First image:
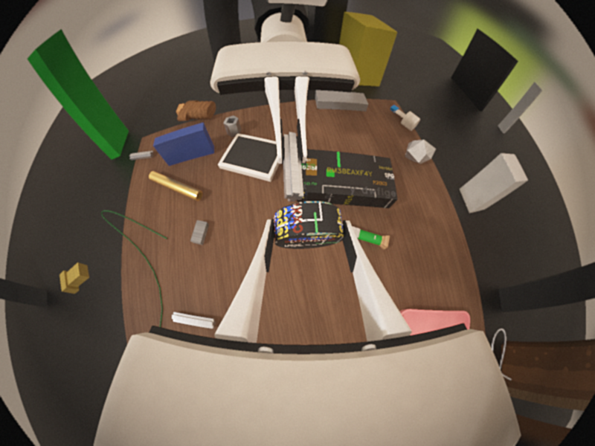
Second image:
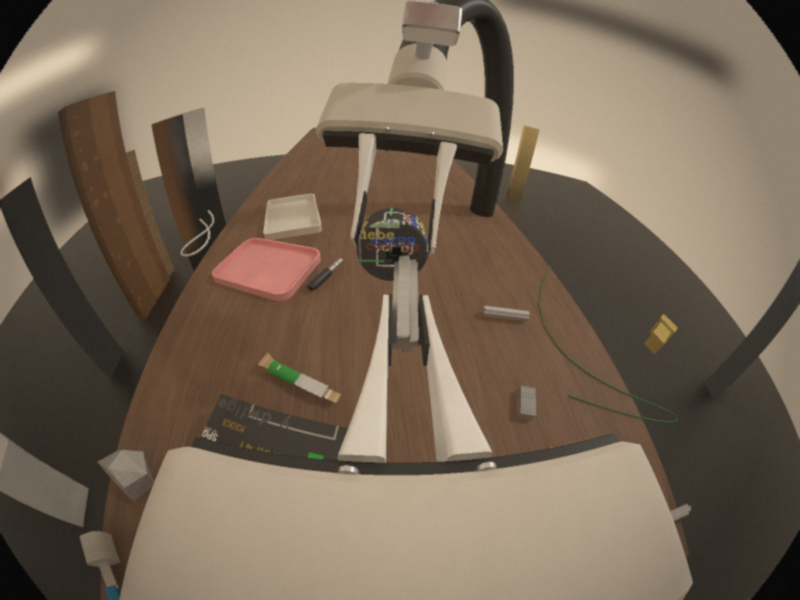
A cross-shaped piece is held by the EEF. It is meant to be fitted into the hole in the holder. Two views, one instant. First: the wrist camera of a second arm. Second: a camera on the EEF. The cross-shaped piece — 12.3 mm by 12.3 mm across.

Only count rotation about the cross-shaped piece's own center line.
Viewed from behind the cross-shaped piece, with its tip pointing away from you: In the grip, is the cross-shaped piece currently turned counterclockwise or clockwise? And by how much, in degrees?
counterclockwise, 13°

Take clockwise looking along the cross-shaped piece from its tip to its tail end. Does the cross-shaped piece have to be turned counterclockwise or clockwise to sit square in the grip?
counterclockwise

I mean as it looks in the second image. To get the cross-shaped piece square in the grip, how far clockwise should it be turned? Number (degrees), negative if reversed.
+13

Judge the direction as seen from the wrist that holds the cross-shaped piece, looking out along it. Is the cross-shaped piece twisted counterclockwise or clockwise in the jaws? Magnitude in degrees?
counterclockwise, 13°
